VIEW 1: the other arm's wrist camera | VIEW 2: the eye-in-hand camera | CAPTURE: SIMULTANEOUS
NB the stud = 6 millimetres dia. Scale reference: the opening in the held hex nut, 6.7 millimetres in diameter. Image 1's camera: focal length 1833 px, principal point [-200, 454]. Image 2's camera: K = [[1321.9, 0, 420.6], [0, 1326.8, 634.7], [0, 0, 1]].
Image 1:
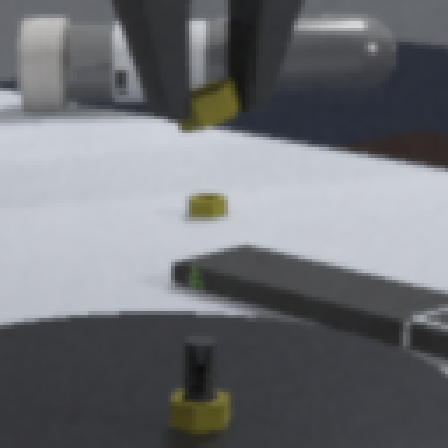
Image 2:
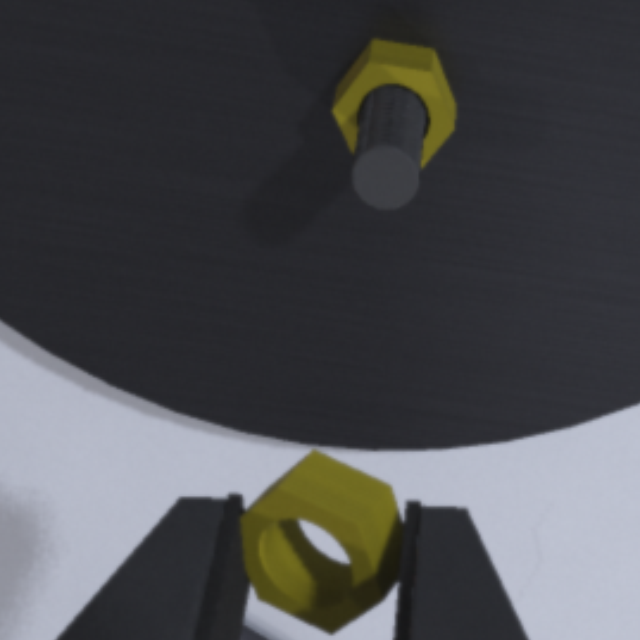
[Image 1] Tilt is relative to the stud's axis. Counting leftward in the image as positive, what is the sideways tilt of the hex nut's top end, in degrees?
21°
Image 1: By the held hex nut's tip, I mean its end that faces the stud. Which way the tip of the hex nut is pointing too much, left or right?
It points too much to the right.
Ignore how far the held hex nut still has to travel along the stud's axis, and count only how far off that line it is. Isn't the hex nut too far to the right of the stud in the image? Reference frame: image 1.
Yes
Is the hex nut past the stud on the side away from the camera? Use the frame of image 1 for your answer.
No
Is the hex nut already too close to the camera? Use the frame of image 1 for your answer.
Yes
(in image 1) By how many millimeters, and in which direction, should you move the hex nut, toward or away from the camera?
3 mm away from the camera
